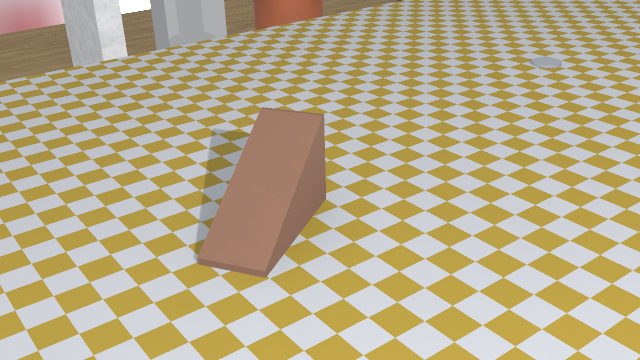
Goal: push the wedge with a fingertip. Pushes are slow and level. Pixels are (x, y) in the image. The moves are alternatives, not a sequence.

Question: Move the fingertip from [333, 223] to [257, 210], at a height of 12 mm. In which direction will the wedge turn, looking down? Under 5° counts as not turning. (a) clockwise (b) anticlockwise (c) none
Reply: a

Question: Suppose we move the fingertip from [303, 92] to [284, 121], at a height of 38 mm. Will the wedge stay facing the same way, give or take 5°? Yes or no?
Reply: Yes
